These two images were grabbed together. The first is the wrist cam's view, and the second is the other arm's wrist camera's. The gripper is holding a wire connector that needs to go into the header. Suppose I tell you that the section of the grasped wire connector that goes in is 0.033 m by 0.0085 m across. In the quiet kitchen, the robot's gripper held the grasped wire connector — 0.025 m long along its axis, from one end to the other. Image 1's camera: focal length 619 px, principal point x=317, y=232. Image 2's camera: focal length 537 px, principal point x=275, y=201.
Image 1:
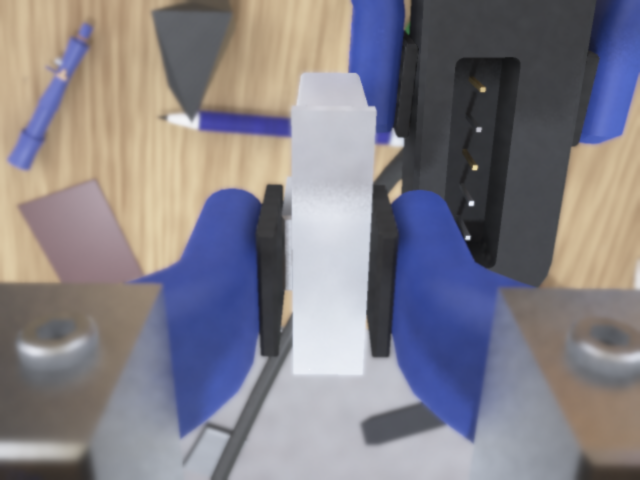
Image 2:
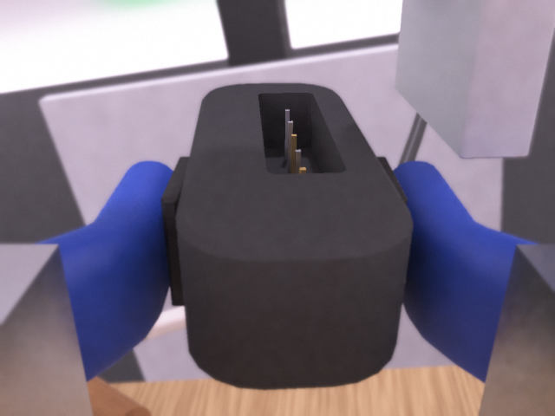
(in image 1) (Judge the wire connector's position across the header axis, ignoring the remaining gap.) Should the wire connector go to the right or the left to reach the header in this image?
The right

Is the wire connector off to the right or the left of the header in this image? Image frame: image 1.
The left

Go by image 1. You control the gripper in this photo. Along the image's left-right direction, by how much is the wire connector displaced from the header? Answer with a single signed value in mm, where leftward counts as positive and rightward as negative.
+22 mm
